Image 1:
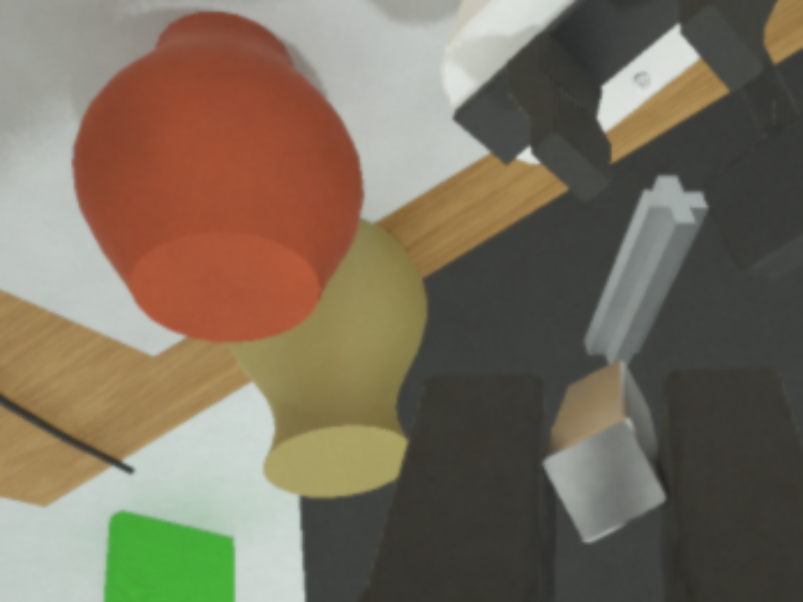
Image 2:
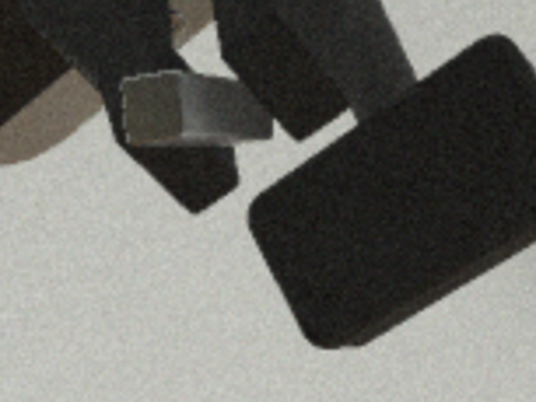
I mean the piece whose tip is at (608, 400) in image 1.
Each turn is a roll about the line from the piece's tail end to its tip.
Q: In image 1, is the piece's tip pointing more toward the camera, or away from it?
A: Away
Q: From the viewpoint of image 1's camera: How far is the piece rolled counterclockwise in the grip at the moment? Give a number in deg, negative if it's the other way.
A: 26
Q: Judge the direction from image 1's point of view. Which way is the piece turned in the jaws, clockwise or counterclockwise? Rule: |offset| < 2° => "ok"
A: Counterclockwise
